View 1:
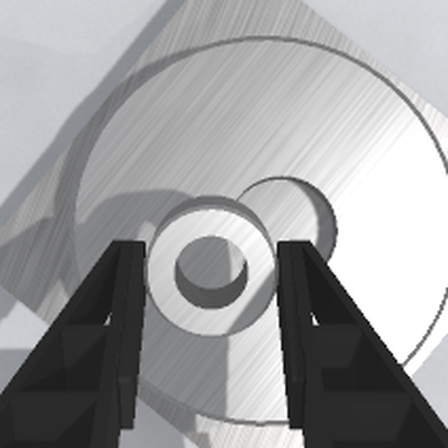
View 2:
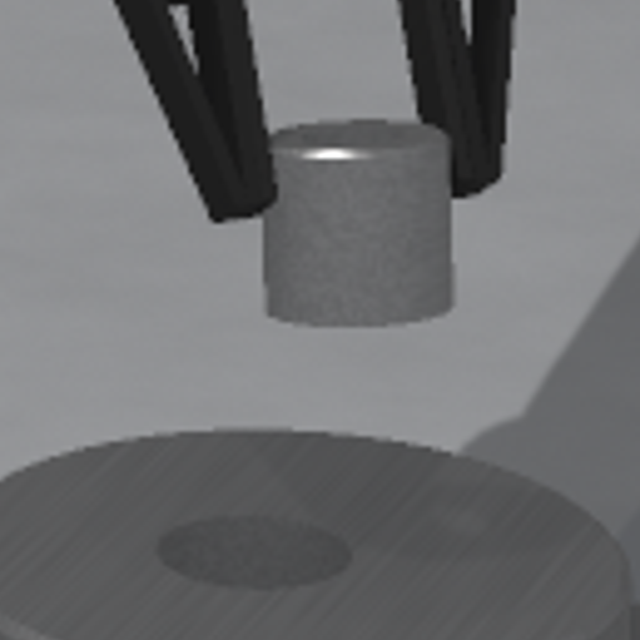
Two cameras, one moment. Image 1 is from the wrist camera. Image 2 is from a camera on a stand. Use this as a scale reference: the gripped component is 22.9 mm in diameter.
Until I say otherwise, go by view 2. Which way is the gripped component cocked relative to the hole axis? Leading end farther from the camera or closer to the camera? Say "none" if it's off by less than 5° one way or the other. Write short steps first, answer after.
Leading end at [359, 307]
20 mm back along its center line: [353, 145]
If it were straight, that would be at [365, 150]
The difference has a component of 6.5 px farther from the camera
At about 2.53 px/mm, that's 6.5 / 2.53 = 2.6 mm
Its tail end leans asin(2.6 / 20) = 7° that way, so its leading end points closer to the camera
Answer: closer

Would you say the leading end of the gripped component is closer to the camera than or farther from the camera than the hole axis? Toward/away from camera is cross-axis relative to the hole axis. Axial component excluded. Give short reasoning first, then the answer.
Leading end at [359, 307], hole at [254, 551]
Gap along the axis ≈ 28.2 mm
Pushed straight in, it lands at [351, 524]
Its miss has a component of 31.4 px farther from the camera
Scale that way ≈ 3.07 px/mm
Offset = 31.4 / 3.07 = 10.2 mm
Answer: farther

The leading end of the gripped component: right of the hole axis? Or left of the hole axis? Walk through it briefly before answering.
Leading end at [359, 307], hole at [254, 551]
Gap along the axis ≈ 28.2 mm
Pushed straight in, it lands at [351, 524]
Its miss has a component of 96.5 px right
Scale that way ≈ 8.22 px/mm
Offset = 96.5 / 8.22 = 11.7 mm
Answer: right

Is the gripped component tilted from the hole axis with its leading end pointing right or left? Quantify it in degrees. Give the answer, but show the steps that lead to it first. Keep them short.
Leading end at [359, 307]
20 mm back along its center line: [353, 145]
If it were straight, that would be at [365, 150]
The difference has a component of 11.4 px left
At about 8.32 px/mm, that's 11.4 / 8.32 = 1.4 mm
Its tail end leans asin(1.4 / 20) = 4° that way, so its leading end points right
Answer: right, 4°
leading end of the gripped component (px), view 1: [211, 255]
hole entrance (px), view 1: [282, 231]
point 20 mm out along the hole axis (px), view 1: [286, 228]
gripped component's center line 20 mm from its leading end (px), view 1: [211, 271]
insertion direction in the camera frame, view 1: [0.02, -0.01, 1.00]
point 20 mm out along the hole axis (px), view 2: [258, 396]
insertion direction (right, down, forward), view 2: [-0.01, 0.96, 0.27]
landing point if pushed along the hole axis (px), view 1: [213, 256]

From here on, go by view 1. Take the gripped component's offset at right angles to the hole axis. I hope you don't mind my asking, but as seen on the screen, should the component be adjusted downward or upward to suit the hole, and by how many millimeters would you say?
Upward, 5.4 mm

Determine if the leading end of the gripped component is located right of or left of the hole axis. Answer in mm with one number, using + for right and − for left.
-14.6
